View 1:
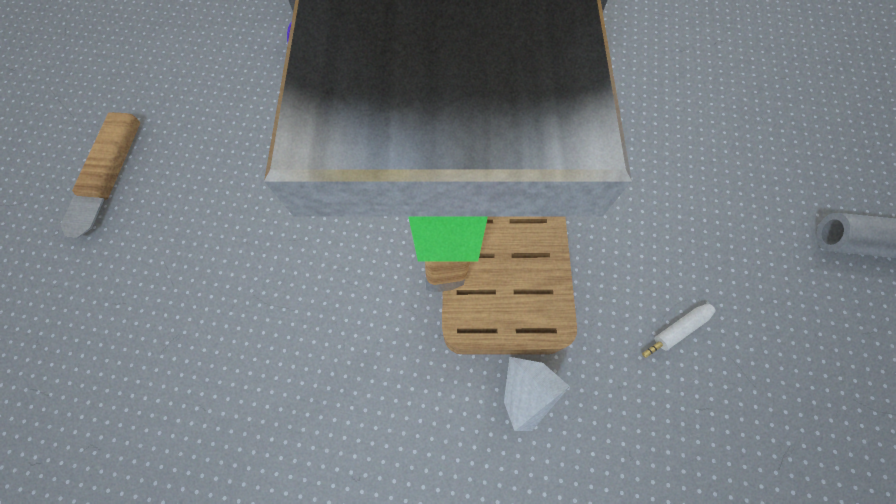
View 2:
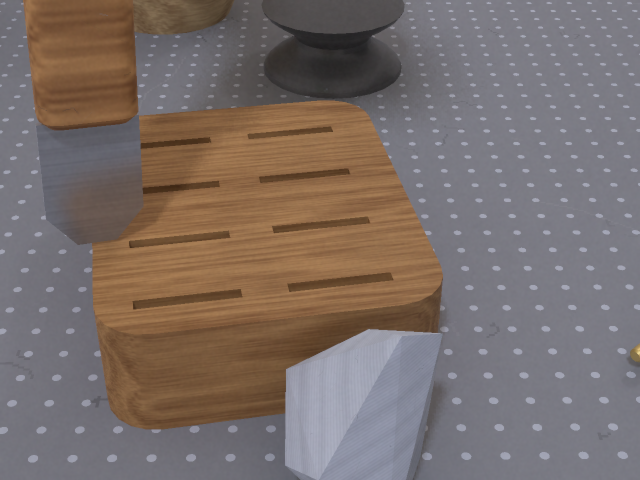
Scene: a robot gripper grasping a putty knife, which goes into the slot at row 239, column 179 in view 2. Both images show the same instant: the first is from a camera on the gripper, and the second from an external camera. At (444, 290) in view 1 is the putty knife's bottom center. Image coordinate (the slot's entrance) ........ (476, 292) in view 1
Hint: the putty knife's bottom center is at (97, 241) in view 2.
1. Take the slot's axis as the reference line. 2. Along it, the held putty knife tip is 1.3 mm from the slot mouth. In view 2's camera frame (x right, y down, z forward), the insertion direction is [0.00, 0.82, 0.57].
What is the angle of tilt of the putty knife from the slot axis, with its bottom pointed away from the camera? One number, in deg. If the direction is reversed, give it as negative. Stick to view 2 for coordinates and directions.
-2
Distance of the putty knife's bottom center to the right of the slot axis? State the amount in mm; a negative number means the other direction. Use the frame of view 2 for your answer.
-18.7
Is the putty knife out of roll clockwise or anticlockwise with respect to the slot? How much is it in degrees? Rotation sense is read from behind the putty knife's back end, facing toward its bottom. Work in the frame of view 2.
Anticlockwise, 9°
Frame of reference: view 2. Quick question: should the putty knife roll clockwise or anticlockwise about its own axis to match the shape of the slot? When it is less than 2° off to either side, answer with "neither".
Clockwise
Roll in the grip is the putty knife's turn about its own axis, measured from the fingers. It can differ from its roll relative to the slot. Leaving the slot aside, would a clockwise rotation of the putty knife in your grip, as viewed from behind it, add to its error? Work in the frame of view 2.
No
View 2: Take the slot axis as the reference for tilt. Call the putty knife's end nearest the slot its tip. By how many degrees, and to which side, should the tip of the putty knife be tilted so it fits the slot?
3° to the right
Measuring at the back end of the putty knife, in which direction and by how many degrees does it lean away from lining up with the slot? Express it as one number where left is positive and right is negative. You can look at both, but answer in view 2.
-3°
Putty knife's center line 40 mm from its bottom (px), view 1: (446, 266)
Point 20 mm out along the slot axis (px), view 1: (477, 282)
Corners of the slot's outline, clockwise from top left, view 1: (456, 289), (496, 289), (496, 294), (456, 294)
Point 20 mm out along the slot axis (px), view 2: (172, 165)
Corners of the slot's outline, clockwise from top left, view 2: (128, 240), (228, 230), (230, 237), (129, 248)
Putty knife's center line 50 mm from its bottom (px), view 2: (81, 33)
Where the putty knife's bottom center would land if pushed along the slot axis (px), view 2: (98, 245)
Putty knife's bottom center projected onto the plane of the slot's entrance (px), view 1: (444, 291)
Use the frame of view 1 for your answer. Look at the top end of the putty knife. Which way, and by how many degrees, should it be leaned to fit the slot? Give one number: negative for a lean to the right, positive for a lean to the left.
+3°
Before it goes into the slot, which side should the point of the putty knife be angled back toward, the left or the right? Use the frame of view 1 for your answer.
It should be angled back toward the right.
